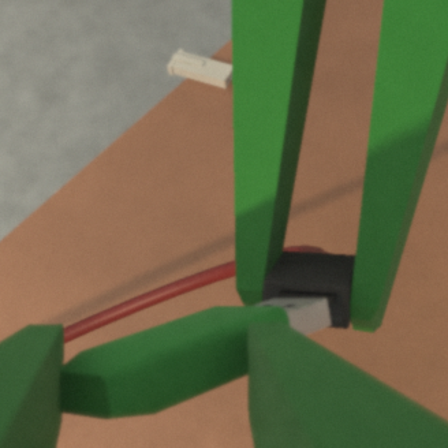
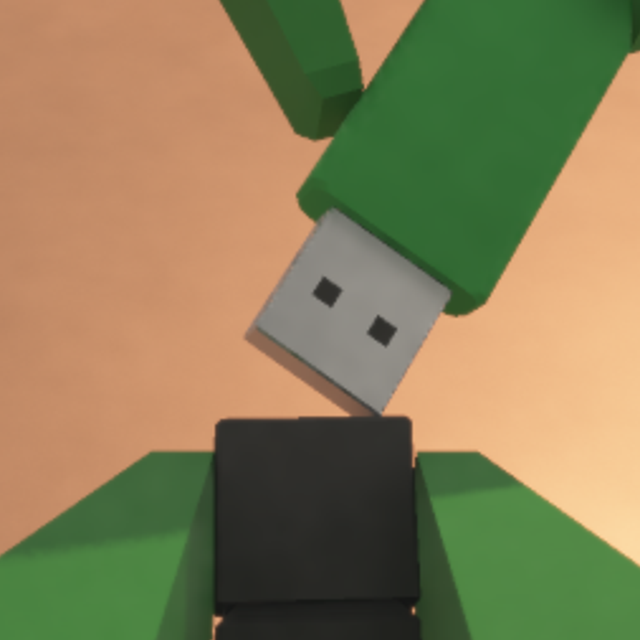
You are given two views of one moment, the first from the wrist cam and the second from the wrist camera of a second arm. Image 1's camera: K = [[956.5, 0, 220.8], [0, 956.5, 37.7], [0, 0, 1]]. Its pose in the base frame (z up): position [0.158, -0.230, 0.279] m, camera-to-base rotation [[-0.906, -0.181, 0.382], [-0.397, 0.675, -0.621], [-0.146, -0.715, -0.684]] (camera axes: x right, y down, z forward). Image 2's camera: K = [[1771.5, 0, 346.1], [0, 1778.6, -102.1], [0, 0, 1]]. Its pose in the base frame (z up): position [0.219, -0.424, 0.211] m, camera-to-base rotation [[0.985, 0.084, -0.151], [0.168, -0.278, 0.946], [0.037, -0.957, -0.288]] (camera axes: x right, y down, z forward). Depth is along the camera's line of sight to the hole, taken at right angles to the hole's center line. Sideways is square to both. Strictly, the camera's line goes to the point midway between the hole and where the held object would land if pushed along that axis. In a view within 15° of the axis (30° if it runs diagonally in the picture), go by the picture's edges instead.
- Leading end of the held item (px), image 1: x=302, y=311
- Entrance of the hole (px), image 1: x=305, y=305
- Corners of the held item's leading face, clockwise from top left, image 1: x=274, y=297, x=327, y=297, x=332, y=325, x=278, y=324
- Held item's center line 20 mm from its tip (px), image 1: x=217, y=343
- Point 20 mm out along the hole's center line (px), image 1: x=288, y=343
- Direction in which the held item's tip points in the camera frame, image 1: [0.71, -0.04, 0.70]
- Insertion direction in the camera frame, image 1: [0.21, -0.01, 0.98]
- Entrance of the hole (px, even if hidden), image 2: x=311, y=427
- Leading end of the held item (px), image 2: x=309, y=377
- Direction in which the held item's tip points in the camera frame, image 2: [-0.51, 0.71, -0.49]
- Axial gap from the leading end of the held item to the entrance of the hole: 3.8 mm
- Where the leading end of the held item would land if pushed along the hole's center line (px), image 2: x=311, y=427
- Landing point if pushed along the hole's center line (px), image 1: x=305, y=304

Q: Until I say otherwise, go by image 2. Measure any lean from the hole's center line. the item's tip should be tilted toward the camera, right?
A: no

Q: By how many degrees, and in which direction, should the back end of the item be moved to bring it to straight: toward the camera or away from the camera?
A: 5°, toward the camera

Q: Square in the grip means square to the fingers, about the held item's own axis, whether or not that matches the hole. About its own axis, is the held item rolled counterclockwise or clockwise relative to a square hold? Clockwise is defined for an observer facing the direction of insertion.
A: Counterclockwise

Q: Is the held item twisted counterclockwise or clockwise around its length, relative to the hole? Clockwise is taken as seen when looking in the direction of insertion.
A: Counterclockwise

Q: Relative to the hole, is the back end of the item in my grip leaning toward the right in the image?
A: Yes

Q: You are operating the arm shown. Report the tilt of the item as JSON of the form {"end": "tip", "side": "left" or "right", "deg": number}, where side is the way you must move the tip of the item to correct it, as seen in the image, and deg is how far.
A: {"end": "tip", "side": "right", "deg": 33}
